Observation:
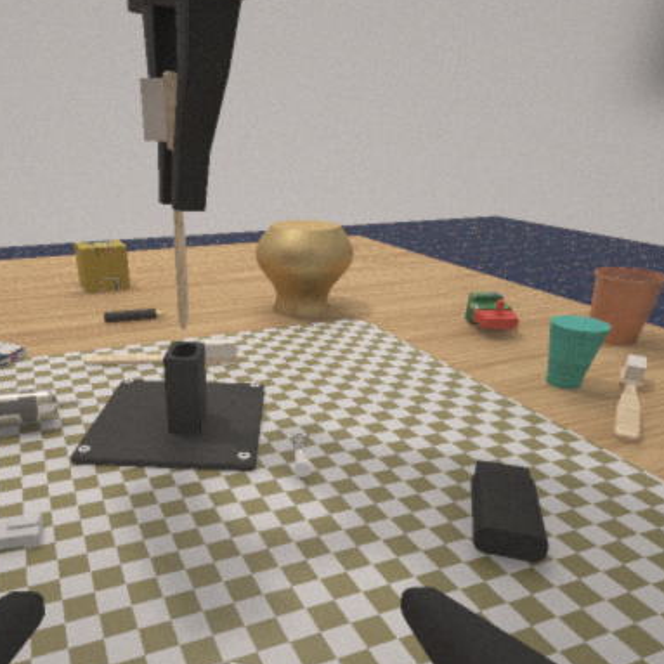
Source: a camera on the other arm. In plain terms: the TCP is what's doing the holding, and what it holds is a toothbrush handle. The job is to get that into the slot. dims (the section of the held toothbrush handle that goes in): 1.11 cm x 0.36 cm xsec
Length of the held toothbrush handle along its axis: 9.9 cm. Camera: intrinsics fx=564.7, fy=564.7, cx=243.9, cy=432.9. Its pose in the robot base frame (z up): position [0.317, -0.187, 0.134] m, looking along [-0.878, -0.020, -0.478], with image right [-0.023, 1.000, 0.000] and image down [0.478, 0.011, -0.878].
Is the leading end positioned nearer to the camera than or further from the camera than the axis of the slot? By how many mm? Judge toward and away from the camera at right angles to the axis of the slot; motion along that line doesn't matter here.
Unclear from this view: somewhere between 6.0 mm nearer and 4.0 mm further. I'd look again from closer, or from another side.
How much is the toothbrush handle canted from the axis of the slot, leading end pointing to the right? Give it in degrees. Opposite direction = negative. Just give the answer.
0.0
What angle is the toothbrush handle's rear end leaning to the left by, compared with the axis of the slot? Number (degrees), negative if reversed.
0.0
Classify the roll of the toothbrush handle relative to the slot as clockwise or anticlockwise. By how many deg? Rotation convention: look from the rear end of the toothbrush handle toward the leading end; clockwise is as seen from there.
Hard to tell from this view: somewhere between 29.0° clockwise and 5.0° anticlockwise. A closer look or another angle would help.
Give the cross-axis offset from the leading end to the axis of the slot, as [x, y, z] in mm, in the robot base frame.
[0.0, -0.5, 0.0]
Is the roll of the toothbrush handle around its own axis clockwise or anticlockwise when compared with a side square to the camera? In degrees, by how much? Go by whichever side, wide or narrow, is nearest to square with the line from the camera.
Hard to tell from this view: probably between 21.0° clockwise and 13.0° anticlockwise. A closer look or another angle would help.
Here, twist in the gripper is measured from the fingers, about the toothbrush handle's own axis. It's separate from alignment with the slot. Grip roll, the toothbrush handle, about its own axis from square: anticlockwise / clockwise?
Clockwise
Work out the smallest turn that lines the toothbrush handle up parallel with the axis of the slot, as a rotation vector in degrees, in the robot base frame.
[0, 0, 0]
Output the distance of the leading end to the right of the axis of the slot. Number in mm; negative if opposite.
0.5
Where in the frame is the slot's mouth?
[184, 350]
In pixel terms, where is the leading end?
[184, 327]
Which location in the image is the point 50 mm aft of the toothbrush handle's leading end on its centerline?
[178, 211]
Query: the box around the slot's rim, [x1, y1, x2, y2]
[171, 343, 197, 357]
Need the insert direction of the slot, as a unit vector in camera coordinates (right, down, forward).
[0.00, 0.88, 0.48]
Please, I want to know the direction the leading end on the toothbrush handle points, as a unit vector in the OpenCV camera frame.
[0.00, 0.88, 0.48]
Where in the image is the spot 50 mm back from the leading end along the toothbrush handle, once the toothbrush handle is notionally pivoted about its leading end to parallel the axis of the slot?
[178, 211]
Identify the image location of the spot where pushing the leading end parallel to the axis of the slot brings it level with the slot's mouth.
[185, 350]
